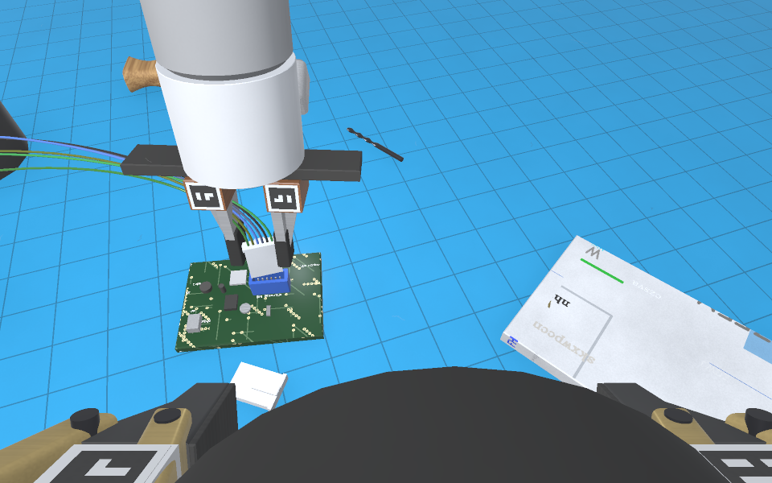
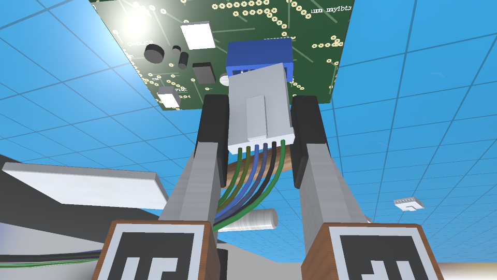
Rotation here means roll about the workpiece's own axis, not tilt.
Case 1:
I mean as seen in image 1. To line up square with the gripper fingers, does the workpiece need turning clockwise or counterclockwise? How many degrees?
19° clockwise
